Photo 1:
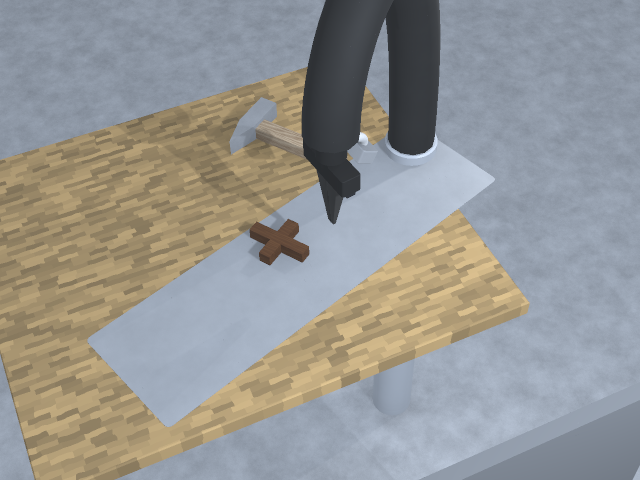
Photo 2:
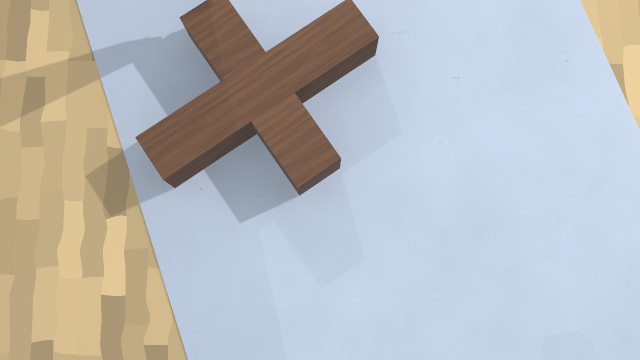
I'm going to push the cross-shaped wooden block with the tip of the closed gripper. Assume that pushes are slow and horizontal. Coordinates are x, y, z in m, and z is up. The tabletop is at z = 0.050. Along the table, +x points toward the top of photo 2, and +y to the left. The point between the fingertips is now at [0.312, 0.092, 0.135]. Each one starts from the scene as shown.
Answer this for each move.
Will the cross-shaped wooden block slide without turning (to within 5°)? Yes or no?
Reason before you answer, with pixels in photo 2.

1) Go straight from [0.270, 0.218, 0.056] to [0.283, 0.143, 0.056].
Center of mass: [261, 94]
Path: [91, 41] to [273, 10]
Looking along the push, its line passes 0.036 m left of the center of mass.
Pushing on the left turns it clockwise.
Answer: No

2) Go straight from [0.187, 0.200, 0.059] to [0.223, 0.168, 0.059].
Center of mass: [261, 94]
Path: [123, 242] to [207, 150]
Looking along the push, its line passes 0.001 m left of the center of mass.
That leaves almost no lever to turn it.
Answer: Yes

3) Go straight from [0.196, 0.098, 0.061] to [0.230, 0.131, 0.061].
Center of mass: [261, 94]
Path: [389, 219] to [302, 133]
The line of the push goes through the center of mass.
That leaves almost no lever to turn it.
Answer: Yes
